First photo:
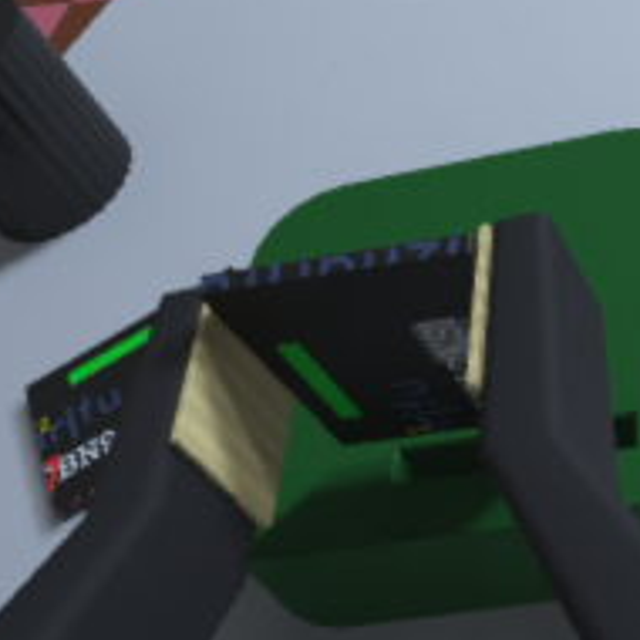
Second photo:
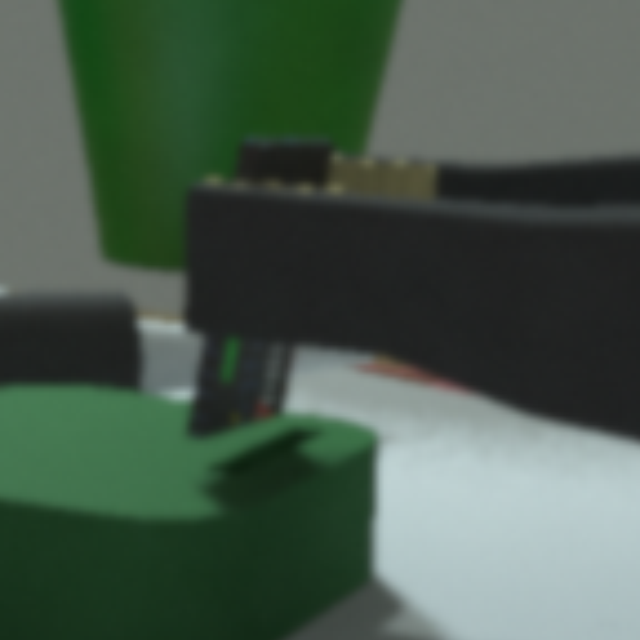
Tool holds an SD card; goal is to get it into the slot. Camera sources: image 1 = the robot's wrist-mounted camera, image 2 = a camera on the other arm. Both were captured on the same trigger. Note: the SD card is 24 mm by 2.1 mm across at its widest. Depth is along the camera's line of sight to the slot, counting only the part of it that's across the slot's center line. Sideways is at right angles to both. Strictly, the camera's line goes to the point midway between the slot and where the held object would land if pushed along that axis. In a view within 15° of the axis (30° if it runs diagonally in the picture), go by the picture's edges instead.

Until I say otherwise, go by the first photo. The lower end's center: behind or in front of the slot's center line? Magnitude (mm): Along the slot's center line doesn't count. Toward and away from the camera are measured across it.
4.3 mm behind
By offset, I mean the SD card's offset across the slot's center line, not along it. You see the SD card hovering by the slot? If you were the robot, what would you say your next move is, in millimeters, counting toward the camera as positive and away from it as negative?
+4.3 mm
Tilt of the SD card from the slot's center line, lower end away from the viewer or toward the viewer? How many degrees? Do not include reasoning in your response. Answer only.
9° away
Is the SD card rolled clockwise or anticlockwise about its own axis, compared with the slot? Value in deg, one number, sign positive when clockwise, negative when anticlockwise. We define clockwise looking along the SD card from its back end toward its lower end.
-1
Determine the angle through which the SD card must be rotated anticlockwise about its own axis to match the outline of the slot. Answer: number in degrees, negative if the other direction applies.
-1
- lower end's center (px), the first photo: [455, 422]
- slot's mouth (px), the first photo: [512, 448]
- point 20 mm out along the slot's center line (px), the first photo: [438, 335]
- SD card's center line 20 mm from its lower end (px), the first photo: [384, 331]
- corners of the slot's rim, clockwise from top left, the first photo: [398, 450], [634, 413], [634, 445], [394, 481]
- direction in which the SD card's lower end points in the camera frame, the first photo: [0.22, 0.52, 0.82]
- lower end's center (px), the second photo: [236, 425]
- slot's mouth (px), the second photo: [267, 449]
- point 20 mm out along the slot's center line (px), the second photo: [273, 272]
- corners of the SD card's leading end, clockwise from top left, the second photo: [184, 436], [266, 411], [283, 415], [202, 441]
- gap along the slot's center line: 3.4 mm
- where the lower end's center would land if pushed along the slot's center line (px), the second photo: [235, 455]
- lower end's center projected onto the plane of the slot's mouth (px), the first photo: [467, 440]
